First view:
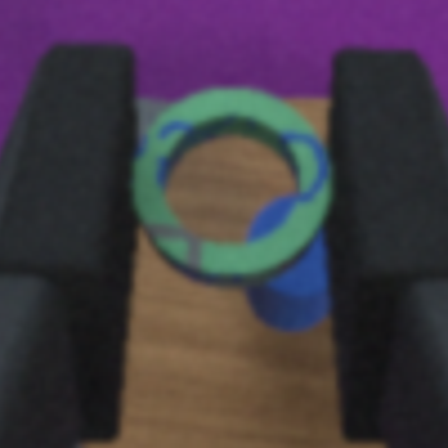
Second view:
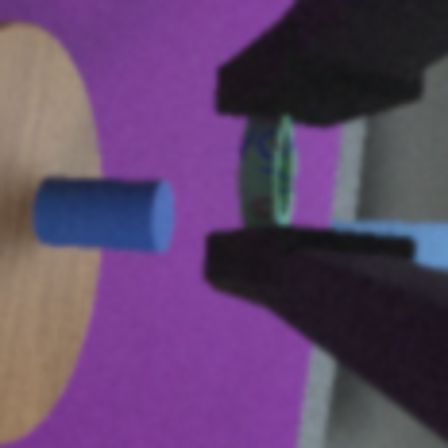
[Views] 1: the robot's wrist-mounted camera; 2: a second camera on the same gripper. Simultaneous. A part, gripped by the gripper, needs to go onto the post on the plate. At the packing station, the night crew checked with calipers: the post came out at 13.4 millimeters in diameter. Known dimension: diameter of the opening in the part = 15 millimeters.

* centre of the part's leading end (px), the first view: (231, 198)
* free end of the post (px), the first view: (299, 244)
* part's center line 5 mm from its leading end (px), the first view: (231, 183)
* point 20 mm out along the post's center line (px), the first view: (311, 193)
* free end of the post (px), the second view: (163, 216)
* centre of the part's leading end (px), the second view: (250, 173)
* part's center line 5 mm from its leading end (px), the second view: (277, 174)
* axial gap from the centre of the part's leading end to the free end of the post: 15.4 mm
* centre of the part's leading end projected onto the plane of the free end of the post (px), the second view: (168, 170)
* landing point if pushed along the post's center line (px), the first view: (231, 236)
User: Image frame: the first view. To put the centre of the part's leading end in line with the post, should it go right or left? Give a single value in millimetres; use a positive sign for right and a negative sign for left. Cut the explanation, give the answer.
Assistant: +8.8
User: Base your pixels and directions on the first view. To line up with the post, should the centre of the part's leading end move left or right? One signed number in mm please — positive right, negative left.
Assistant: +8.8
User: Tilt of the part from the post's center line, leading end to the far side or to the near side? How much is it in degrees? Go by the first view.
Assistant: 0°
